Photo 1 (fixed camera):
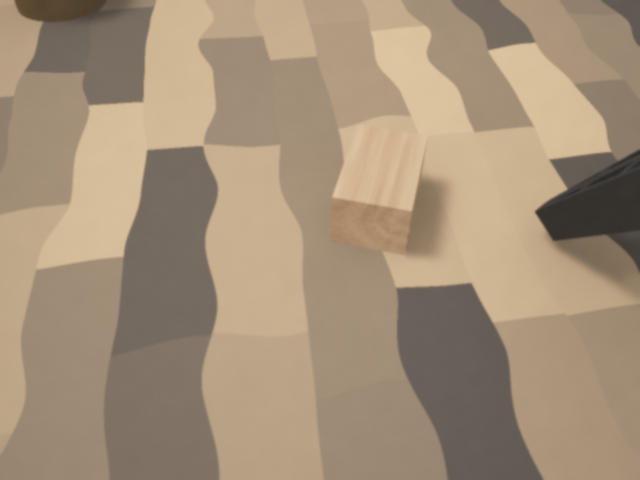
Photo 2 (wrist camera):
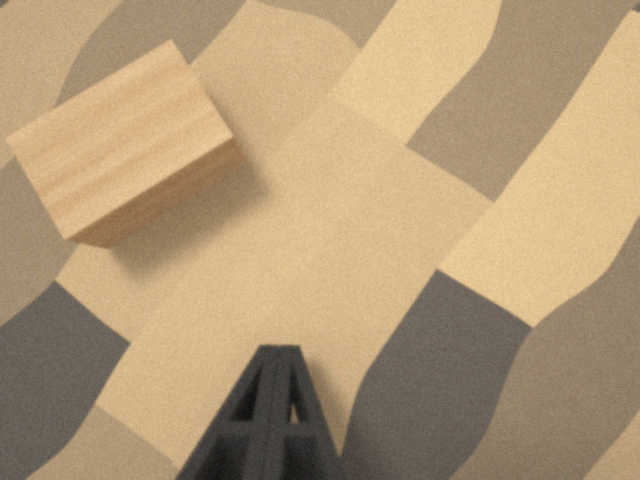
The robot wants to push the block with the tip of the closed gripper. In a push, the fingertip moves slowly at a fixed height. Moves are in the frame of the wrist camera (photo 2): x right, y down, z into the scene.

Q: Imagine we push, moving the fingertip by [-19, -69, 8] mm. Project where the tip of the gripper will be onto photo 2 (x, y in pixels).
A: [208, 88]

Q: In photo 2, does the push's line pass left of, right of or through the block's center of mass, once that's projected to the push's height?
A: Right of it

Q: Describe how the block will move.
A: It slides, and turns counterclockwise by about 45° (seen from above).

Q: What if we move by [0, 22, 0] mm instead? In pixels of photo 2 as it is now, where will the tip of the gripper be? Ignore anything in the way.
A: [280, 457]
